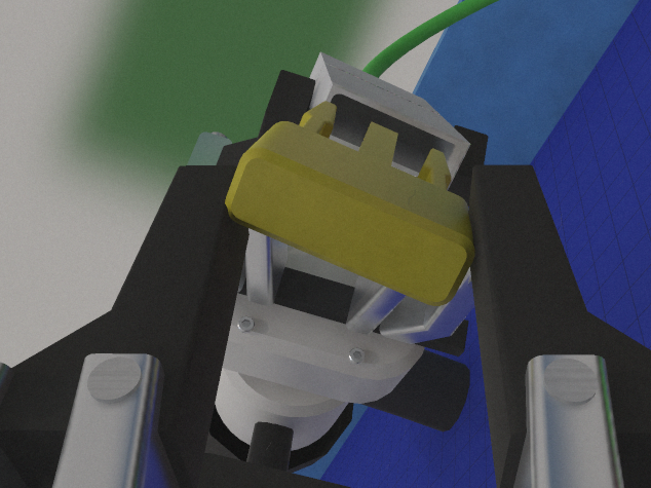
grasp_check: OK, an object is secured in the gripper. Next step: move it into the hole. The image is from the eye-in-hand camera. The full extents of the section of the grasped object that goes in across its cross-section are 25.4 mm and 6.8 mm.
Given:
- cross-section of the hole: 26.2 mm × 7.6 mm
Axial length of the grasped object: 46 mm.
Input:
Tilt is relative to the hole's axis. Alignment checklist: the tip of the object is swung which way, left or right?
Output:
right
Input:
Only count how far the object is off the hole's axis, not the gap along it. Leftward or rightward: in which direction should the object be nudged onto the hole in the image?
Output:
Rightward
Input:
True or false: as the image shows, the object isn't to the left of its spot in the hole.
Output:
False
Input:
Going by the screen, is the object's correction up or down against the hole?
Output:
The correction is down on the screen.
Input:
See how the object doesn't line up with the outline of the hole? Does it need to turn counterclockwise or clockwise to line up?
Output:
clockwise
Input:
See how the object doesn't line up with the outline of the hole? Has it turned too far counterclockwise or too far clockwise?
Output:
counterclockwise
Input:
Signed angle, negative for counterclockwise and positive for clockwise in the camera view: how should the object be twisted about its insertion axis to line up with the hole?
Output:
2°
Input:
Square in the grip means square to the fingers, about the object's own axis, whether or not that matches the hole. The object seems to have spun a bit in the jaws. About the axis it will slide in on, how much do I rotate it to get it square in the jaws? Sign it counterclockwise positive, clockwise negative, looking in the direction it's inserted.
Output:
24°
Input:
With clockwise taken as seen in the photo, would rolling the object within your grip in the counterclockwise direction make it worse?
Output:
No
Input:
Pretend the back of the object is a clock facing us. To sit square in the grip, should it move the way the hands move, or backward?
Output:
It should move backward, 24°.
